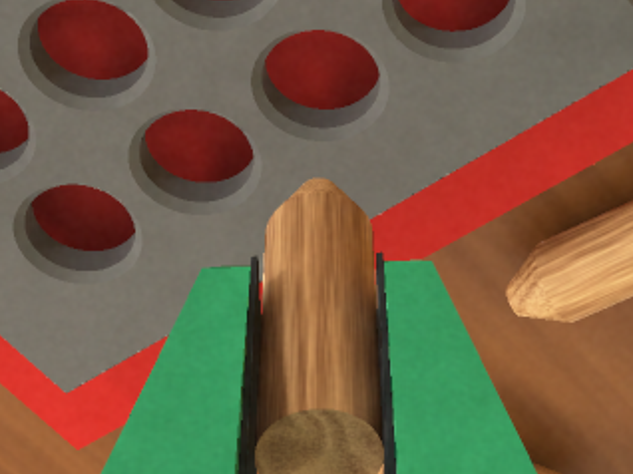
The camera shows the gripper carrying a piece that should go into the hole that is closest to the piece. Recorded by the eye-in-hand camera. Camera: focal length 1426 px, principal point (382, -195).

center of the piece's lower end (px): (319, 193)
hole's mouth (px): (320, 85)
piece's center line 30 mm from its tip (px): (319, 403)
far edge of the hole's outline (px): (313, 133)
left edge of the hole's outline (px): (260, 78)
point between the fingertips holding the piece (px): (318, 301)
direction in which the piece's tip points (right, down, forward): [-0.04, -0.41, 0.91]
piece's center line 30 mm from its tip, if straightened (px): (292, 407)
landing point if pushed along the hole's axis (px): (329, 106)
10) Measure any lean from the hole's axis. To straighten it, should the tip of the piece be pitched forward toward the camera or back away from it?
The tip should be pitched forward toward the camera.
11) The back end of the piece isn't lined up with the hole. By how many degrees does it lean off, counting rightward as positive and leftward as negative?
+5°
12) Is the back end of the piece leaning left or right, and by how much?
Right, 5°
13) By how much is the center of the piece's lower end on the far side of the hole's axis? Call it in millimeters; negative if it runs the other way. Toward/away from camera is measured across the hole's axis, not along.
+3.0
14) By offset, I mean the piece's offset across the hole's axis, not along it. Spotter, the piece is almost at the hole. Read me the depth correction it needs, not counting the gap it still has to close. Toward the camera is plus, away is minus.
+3.0 mm
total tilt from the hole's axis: 5 degrees
